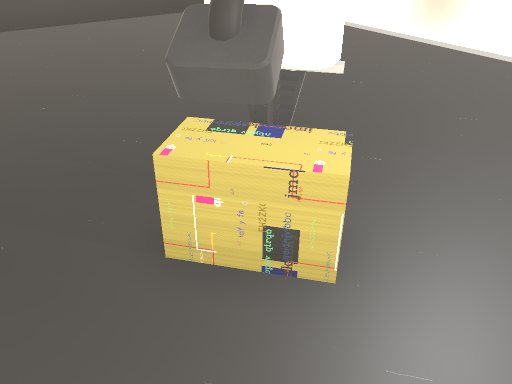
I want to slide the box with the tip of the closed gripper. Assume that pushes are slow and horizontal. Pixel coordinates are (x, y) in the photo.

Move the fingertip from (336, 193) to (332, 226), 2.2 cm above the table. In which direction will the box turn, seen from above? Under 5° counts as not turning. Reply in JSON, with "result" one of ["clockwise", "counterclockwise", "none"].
{"result": "clockwise"}
